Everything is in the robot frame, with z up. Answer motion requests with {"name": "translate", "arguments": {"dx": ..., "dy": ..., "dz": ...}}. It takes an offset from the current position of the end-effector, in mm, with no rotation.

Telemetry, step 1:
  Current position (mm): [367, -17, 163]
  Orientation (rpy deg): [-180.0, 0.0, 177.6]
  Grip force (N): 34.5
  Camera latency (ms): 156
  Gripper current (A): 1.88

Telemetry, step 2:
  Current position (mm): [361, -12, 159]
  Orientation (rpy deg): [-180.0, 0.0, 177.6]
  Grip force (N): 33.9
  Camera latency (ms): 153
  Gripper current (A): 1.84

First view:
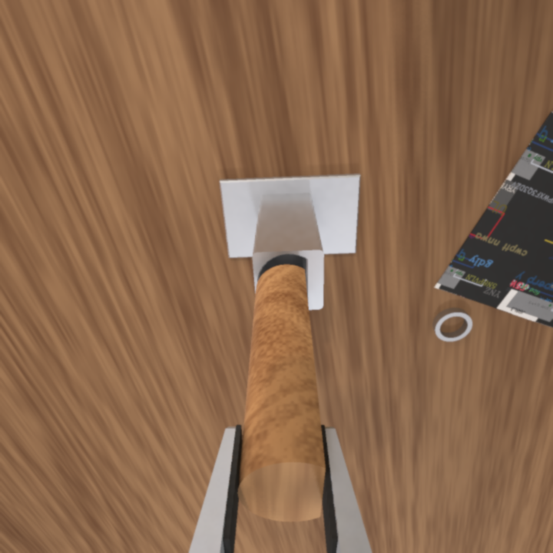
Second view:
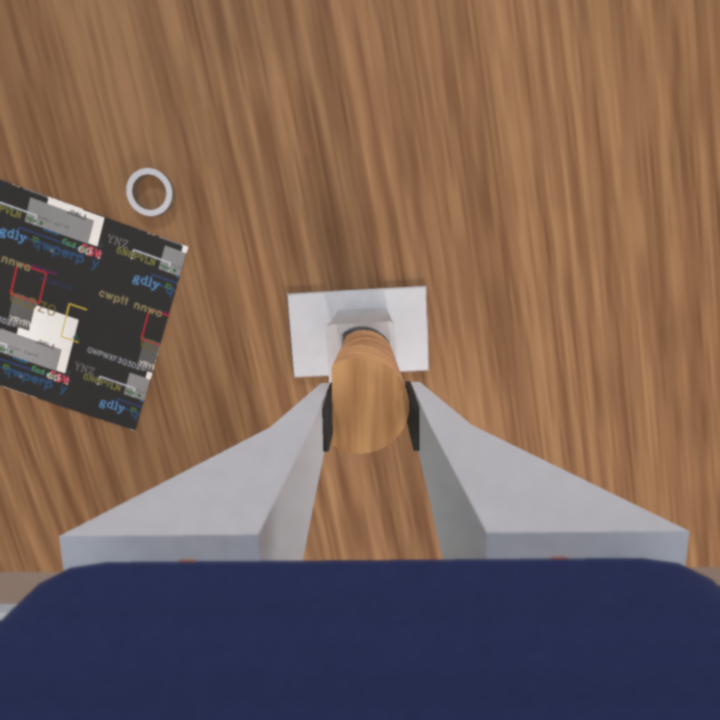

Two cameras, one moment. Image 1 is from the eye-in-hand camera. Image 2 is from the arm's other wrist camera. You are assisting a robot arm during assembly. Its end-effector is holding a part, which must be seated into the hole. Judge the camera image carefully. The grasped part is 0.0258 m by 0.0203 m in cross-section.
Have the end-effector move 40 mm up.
{"name": "translate", "arguments": {"dx": 0, "dy": 0, "dz": 40}}
